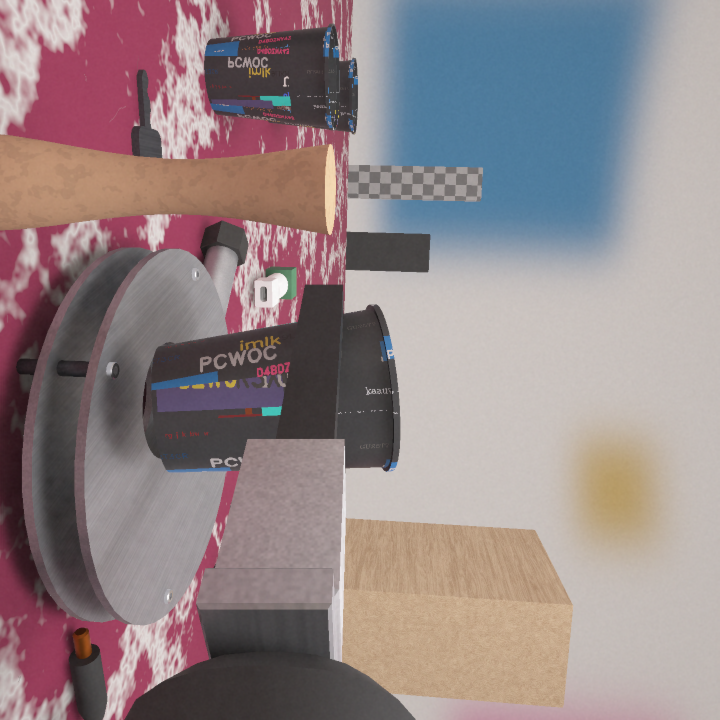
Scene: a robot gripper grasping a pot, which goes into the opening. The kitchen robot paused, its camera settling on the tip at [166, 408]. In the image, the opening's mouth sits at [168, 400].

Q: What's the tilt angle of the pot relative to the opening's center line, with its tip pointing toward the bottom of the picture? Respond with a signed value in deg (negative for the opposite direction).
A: 9
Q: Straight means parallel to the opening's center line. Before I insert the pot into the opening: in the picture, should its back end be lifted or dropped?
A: Dropped
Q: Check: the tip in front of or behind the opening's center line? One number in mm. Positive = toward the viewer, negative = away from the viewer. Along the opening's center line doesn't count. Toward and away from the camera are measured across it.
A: 34
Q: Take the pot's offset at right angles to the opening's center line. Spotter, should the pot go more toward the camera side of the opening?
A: No
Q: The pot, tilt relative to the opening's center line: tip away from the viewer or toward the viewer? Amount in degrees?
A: 11 degrees toward
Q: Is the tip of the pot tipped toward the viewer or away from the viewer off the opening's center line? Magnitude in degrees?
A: 11 degrees toward
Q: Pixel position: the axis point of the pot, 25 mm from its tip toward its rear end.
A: [243, 401]
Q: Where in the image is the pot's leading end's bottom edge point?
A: [171, 472]
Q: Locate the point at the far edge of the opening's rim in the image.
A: [188, 401]
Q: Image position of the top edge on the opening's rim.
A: [172, 342]
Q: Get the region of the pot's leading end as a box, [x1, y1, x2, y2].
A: [151, 346, 178, 472]
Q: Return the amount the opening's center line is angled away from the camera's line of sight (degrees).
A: 68
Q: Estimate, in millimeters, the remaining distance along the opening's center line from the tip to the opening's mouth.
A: 13 mm
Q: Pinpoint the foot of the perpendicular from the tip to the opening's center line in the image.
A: [201, 401]
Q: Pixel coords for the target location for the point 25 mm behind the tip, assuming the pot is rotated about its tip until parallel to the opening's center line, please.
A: [241, 412]
